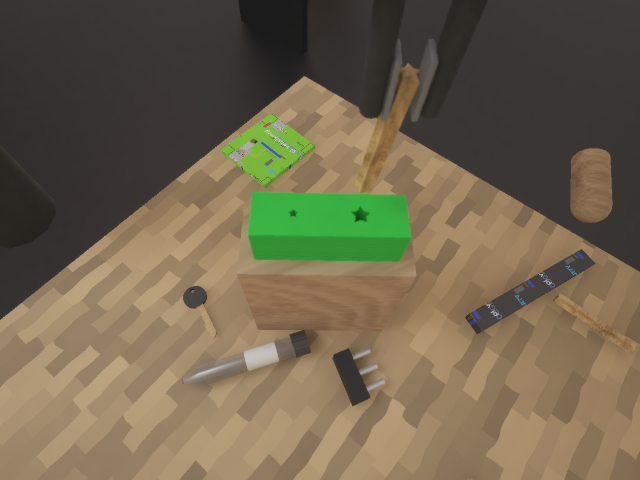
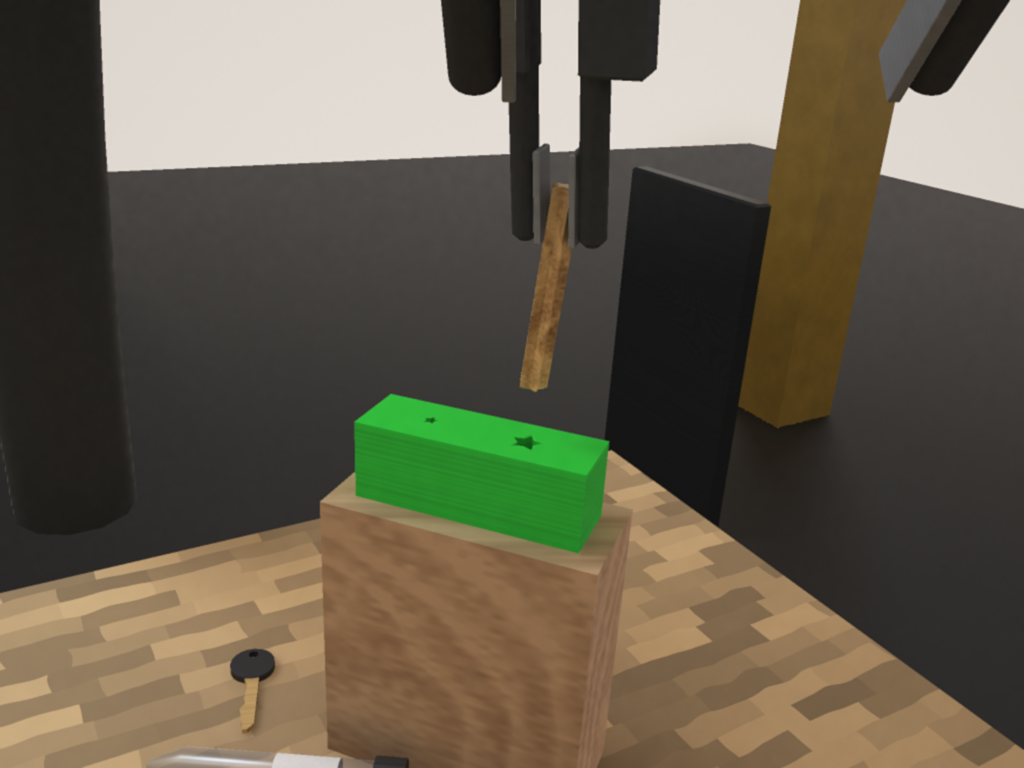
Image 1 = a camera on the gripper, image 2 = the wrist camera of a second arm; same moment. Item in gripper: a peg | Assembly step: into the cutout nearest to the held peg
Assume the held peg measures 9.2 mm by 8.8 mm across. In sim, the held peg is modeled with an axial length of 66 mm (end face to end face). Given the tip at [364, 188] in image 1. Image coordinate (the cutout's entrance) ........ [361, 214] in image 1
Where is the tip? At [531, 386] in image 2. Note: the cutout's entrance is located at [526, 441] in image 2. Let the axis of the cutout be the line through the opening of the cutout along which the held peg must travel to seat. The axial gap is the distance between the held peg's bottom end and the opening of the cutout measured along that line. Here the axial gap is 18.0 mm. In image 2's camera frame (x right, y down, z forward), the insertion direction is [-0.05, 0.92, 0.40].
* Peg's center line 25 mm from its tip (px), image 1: [377, 153]
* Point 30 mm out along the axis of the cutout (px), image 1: [369, 178]
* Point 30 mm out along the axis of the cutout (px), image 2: [532, 355]
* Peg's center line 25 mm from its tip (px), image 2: [544, 314]
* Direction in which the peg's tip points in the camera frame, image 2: [-0.14, 0.89, 0.43]
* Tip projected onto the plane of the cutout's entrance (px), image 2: [528, 436]
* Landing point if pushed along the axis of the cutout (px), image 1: [359, 208]

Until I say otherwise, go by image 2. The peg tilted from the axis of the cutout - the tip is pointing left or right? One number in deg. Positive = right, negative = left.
-5.3

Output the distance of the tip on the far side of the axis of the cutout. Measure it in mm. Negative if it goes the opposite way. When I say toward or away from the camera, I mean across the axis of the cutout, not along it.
3.5

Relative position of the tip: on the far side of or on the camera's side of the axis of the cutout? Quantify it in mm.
3.5 mm to the far side

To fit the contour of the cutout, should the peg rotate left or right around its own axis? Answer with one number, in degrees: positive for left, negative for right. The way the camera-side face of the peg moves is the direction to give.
0.0

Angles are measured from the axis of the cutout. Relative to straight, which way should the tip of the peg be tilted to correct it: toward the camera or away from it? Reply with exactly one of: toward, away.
toward

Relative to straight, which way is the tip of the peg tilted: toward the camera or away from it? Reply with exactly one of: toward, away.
away
